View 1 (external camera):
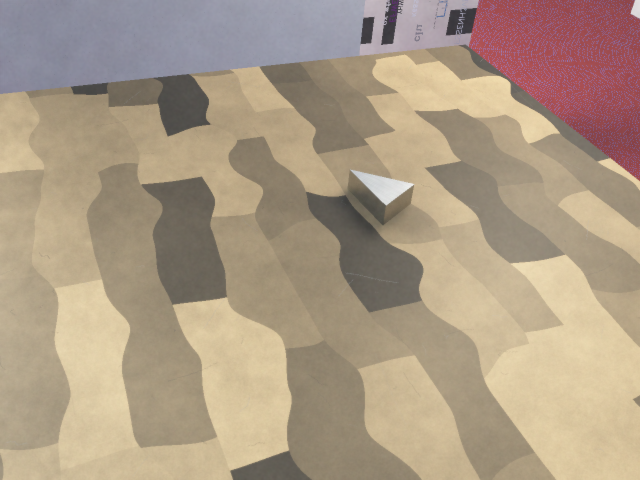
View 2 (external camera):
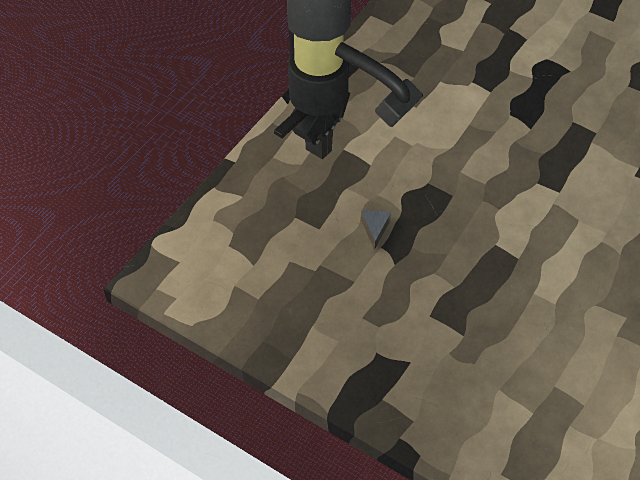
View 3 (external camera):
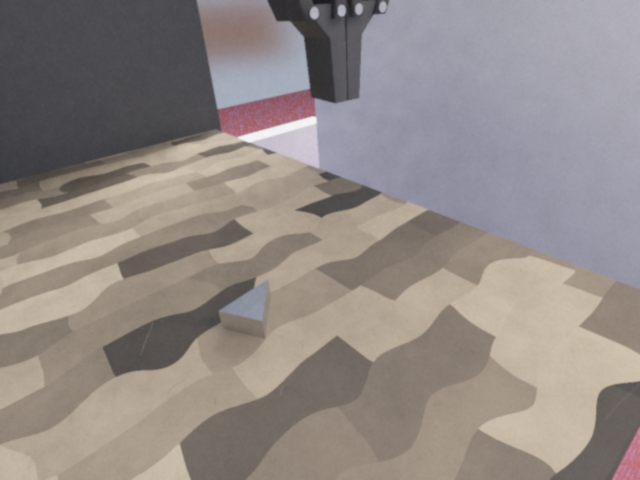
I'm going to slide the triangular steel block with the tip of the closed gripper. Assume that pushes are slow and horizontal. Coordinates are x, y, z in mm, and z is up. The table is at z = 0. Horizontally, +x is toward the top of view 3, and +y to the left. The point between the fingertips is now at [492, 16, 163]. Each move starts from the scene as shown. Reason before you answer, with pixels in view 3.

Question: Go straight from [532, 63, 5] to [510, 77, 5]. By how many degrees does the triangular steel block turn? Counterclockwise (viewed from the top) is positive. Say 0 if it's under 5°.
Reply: Center of mass: [251, 311]
Path: [284, 285] to [264, 302]
Looking along the push, its line passes 1 mm right of the center of mass.
The fingertip meets that side 55° from head-on, so it slides along it, and the force ends up right of the center of mass.
That turns it counterclockwise.
Answer: 29

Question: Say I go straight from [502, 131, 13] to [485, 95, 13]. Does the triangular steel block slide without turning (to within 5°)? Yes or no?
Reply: Center of mass: [251, 311]
Path: [194, 304] to [235, 318]
Looking along the push, its line passes 15 mm right of the center of mass.
Pushing on the right turns it counterclockwise.
Answer: No

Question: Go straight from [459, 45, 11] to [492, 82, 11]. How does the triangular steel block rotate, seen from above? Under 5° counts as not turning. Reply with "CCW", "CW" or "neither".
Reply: Center of mass: [251, 311]
Path: [302, 344] to [255, 313]
Looking along the push, its line passes 1 mm left of the center of mass.
The fingertip meets that side 44° from head-on, so it slides along it, and the force ends up left of the center of mass.
That turns it clockwise.
Answer: CW
